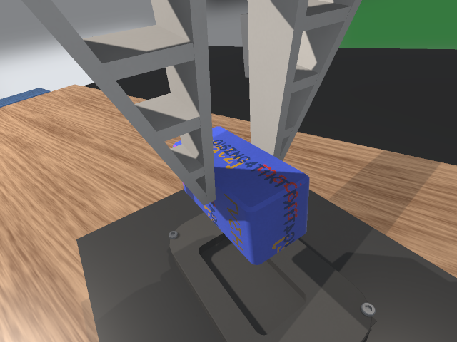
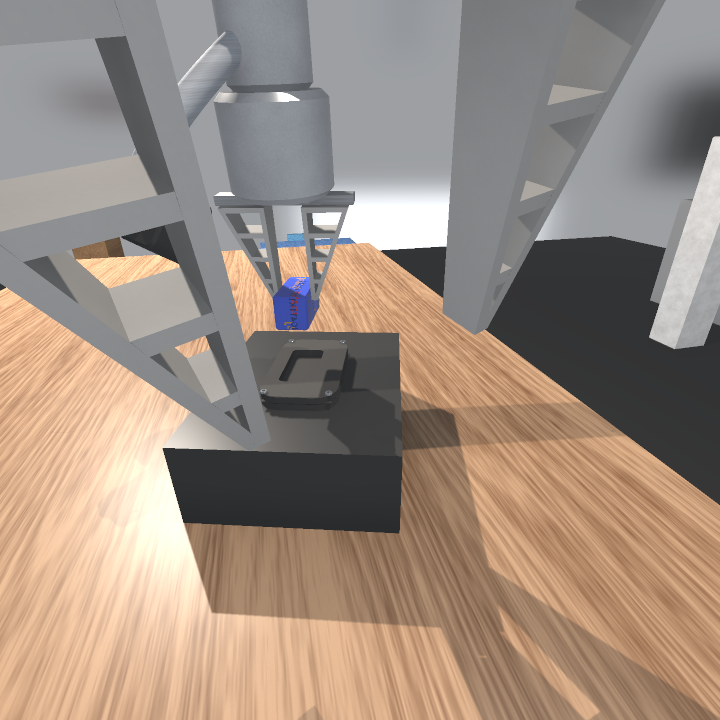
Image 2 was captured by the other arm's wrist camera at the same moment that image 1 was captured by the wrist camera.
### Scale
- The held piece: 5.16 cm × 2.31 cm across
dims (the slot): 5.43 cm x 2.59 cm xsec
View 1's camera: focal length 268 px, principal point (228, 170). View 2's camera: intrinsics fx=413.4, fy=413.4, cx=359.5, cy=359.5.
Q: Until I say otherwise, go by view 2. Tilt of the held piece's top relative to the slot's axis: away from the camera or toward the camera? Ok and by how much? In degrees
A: 0.0°
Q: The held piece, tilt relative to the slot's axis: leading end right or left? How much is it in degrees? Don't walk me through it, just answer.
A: 0.0°
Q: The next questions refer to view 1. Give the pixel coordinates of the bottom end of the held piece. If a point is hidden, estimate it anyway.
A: (237, 208)
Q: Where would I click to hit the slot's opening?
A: (246, 271)
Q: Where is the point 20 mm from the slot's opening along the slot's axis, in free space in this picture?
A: (242, 242)
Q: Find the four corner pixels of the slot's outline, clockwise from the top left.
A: (195, 249), (236, 225), (310, 299), (262, 339)
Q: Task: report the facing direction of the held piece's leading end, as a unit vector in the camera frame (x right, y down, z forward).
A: [0.12, 0.82, 0.56]
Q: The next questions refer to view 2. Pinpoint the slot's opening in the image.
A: (302, 364)
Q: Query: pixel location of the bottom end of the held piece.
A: (299, 317)
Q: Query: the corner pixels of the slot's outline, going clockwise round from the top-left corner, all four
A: (293, 349), (324, 350), (312, 381), (277, 381)
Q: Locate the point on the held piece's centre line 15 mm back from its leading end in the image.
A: (297, 298)
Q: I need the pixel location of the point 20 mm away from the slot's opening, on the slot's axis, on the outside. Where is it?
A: (300, 341)
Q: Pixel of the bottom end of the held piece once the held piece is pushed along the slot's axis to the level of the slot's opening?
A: (303, 364)
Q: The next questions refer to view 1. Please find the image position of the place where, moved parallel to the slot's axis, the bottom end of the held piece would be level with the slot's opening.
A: (246, 269)
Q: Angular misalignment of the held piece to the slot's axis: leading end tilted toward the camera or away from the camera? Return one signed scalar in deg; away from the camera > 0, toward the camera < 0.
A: 0.0
